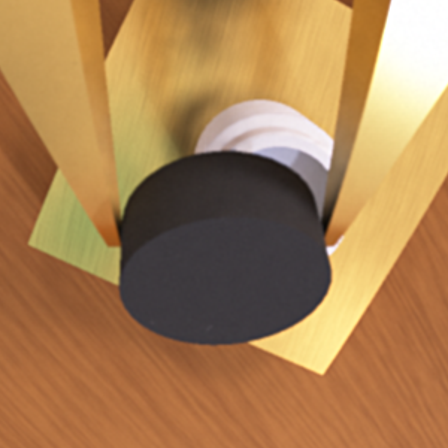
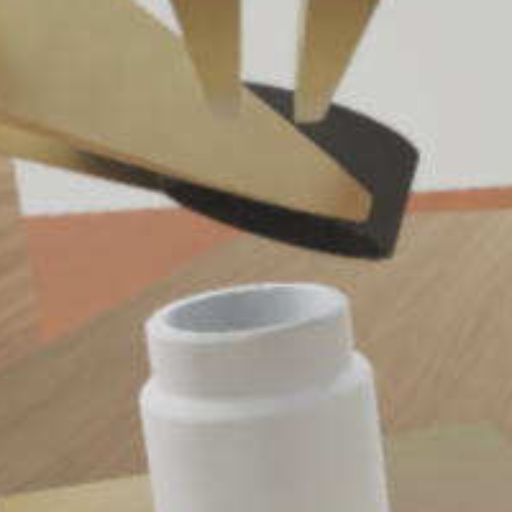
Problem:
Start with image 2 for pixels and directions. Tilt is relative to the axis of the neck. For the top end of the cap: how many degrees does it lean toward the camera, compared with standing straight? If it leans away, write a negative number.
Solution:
-20°
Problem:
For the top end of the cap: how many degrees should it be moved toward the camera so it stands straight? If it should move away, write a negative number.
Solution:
+20°
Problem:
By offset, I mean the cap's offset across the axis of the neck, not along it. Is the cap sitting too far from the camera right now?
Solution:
No
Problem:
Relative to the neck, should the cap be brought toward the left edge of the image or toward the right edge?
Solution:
It should be brought toward the left edge.
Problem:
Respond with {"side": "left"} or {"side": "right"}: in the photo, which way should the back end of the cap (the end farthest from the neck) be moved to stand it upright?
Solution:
{"side": "left"}
